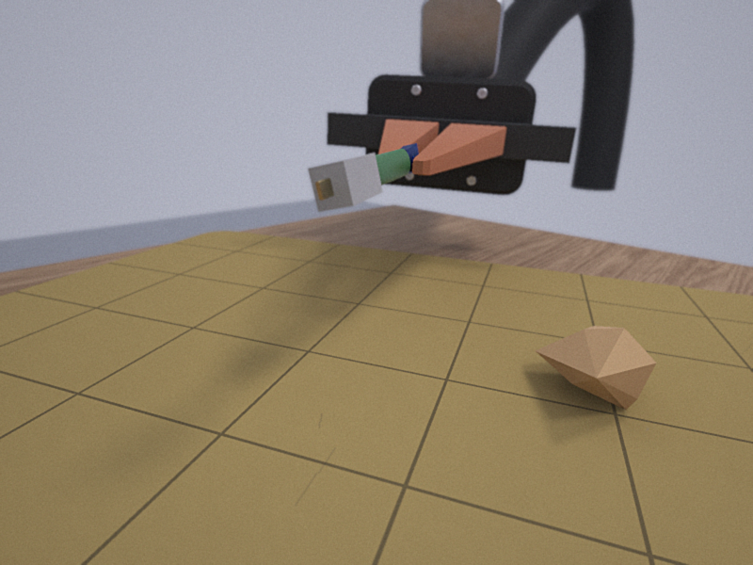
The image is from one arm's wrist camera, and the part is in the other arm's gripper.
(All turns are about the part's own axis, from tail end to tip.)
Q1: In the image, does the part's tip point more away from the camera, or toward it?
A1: Toward
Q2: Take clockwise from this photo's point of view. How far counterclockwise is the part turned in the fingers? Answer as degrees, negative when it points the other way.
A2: 16
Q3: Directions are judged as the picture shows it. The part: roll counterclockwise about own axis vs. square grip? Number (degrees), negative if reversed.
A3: 16
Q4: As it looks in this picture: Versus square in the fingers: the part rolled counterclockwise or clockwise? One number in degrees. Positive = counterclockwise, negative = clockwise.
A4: 16
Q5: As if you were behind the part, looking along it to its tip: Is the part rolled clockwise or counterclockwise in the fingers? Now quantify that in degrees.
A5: Clockwise, 16°
